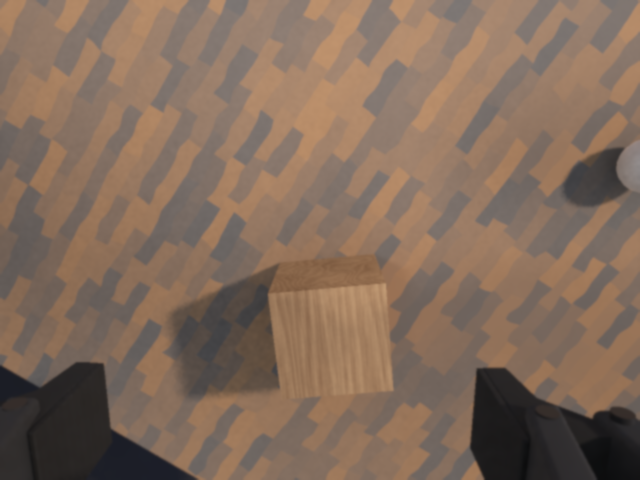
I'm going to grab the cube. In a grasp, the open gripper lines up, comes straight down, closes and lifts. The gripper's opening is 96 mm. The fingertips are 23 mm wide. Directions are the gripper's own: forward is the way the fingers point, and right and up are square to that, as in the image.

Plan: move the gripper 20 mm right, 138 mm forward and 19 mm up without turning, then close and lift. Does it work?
No.

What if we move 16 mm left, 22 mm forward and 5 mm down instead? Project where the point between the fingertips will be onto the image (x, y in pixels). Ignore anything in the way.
(244, 379)
